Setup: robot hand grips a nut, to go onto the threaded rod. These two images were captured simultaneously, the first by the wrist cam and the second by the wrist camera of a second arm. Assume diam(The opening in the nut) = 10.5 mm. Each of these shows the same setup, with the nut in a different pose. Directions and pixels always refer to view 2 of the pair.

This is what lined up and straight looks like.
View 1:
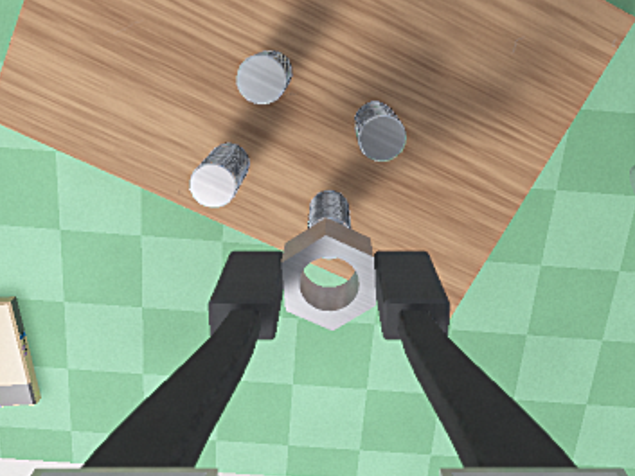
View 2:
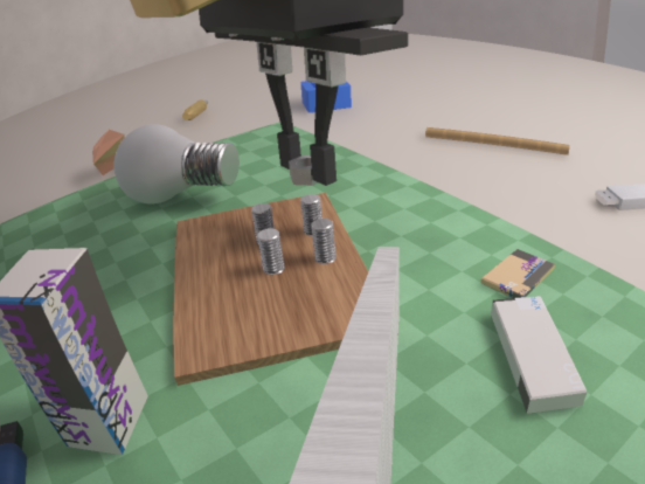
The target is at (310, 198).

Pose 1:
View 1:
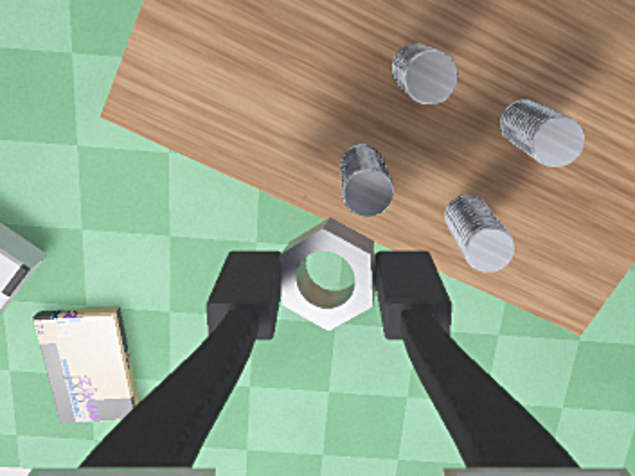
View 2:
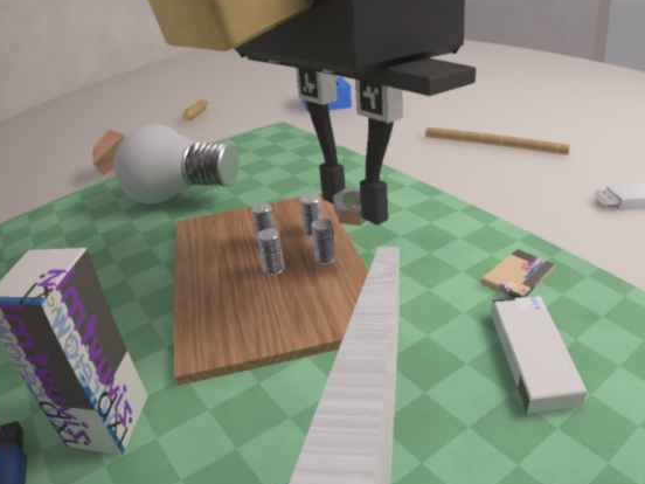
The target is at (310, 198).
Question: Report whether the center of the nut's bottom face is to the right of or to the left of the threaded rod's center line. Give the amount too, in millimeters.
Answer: 20 mm right
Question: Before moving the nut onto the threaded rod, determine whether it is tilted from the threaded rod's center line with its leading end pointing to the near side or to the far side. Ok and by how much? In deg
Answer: 13° to the far side
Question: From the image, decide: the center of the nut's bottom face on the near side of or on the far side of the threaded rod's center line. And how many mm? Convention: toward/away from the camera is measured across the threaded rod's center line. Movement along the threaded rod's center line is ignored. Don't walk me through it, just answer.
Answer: 23 mm to the near side
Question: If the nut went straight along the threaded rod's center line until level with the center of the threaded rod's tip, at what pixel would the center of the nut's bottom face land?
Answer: (354, 217)
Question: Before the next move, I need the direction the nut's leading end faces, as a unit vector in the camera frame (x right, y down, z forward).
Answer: [-0.02, 0.65, 0.76]

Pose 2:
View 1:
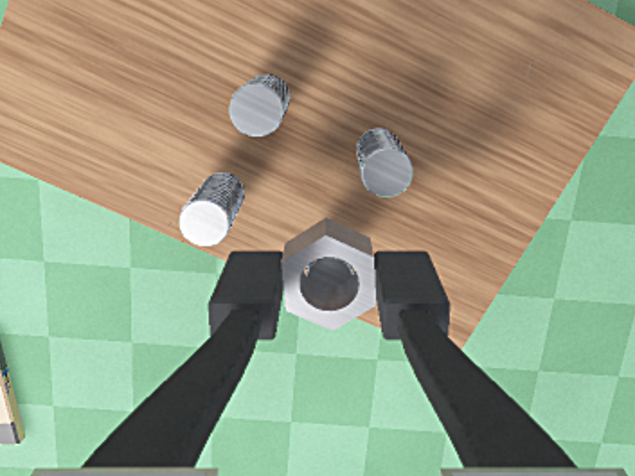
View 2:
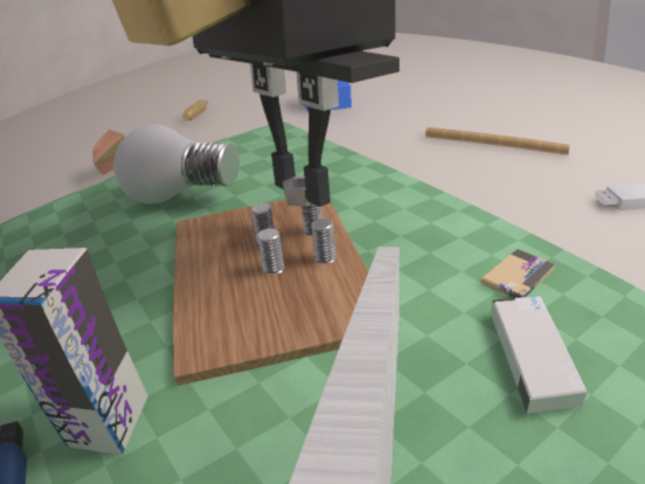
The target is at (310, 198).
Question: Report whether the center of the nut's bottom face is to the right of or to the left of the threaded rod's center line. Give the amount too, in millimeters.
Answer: 4 mm left
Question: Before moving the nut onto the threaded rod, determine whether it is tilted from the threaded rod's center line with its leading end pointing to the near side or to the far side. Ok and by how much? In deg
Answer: 0°
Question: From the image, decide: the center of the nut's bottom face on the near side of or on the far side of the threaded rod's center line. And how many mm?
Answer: 3 mm to the near side
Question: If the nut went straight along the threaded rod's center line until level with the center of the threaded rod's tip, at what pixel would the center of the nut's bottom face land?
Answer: (302, 201)
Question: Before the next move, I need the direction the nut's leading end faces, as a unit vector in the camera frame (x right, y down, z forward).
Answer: [0.00, 0.80, 0.59]

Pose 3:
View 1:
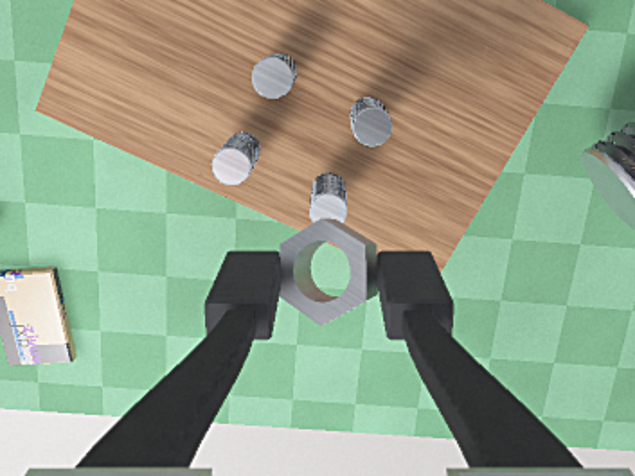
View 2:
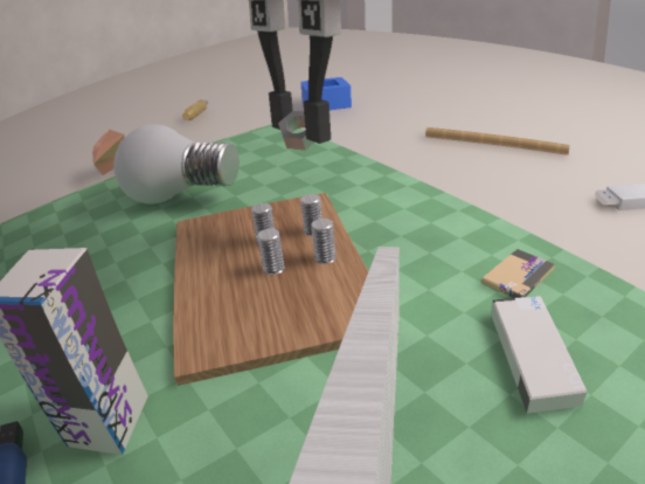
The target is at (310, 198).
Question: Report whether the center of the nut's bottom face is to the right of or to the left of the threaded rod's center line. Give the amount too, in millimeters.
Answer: 2 mm left
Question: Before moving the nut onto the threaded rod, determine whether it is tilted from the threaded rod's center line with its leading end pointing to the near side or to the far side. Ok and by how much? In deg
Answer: 29° to the far side
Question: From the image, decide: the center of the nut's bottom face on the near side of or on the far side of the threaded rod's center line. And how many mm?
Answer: 1 mm to the far side
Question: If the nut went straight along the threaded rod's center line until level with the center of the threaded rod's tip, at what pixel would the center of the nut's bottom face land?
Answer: (307, 198)
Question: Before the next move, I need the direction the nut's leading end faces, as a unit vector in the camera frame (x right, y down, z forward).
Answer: [0.02, 0.40, 0.91]
